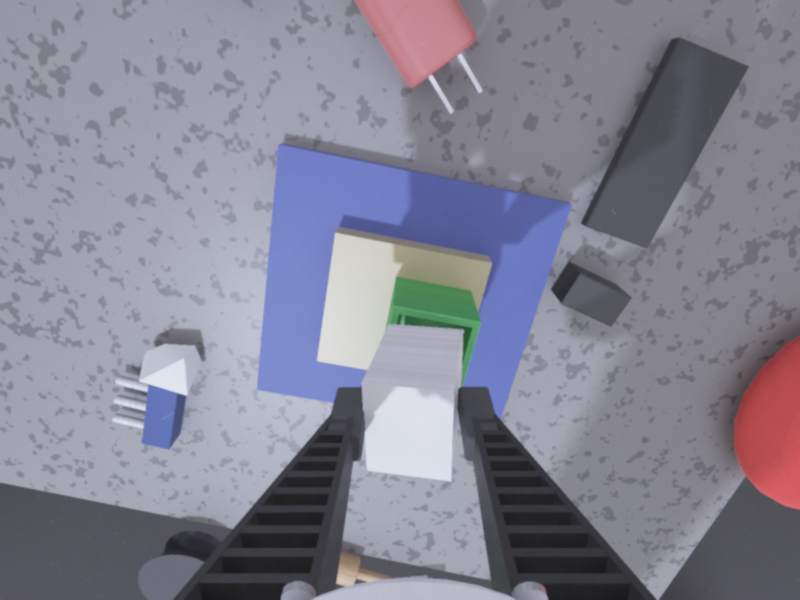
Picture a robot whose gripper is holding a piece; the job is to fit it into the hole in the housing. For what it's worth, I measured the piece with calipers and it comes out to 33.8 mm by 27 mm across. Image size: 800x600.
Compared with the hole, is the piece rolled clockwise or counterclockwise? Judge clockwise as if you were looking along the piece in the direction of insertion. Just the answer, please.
counterclockwise
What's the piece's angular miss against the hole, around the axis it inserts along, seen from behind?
12 degrees counterclockwise
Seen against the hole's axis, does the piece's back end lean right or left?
left
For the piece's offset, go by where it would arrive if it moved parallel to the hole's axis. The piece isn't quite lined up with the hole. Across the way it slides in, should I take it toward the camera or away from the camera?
away
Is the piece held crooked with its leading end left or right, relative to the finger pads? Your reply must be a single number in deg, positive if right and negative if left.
10
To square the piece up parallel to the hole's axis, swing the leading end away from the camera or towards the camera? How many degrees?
away, 2°
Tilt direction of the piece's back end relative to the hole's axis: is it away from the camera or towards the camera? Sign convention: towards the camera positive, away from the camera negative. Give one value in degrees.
-2
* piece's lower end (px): [425, 366]
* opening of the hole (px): [426, 361]
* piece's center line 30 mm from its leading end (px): [411, 418]
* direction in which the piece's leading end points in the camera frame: [0.18, -0.42, 0.89]
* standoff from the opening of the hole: 6.0 mm
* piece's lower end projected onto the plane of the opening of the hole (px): [424, 358]
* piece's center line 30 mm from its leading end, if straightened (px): [427, 416]
